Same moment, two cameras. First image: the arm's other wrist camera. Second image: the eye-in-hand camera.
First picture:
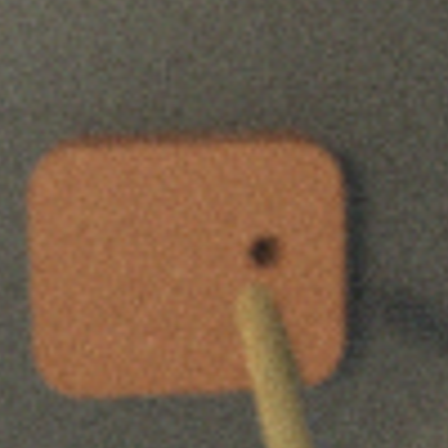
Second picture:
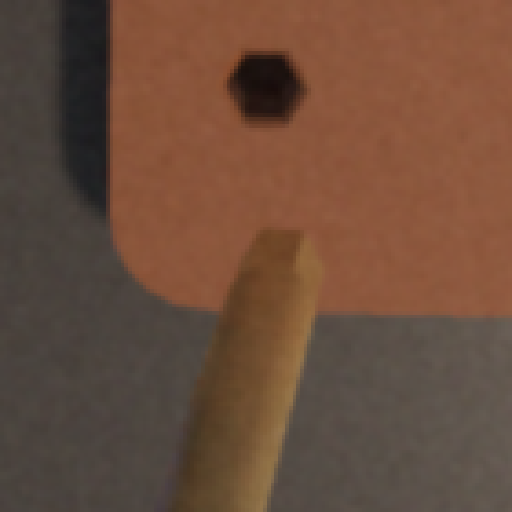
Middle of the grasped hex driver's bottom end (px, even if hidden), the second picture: (282, 263)
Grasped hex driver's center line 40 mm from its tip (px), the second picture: (224, 459)
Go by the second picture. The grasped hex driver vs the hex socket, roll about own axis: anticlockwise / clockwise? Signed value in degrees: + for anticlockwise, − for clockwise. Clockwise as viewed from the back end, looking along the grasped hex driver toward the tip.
0
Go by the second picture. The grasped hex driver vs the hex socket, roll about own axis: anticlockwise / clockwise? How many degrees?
0 degrees
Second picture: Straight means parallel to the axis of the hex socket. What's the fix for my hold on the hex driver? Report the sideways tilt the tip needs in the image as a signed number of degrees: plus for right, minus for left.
-7°
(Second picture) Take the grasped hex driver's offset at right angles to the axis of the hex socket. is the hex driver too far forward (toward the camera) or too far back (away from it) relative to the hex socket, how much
too far back, 4.5 mm
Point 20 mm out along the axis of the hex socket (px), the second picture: (265, 153)
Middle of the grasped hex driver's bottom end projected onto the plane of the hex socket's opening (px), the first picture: (260, 233)
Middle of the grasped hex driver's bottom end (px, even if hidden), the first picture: (256, 299)
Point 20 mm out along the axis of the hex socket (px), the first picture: (265, 289)
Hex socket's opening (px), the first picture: (267, 253)
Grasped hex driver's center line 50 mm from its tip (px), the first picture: (291, 427)
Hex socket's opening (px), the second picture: (263, 88)
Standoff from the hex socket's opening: 36.6 mm
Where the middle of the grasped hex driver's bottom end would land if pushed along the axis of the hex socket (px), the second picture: (276, 130)
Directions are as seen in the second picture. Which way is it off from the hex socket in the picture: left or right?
Right
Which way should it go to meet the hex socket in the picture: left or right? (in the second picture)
Left
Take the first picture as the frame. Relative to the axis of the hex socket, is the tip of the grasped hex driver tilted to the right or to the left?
Left
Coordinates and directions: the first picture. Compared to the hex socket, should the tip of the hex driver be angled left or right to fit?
Right.
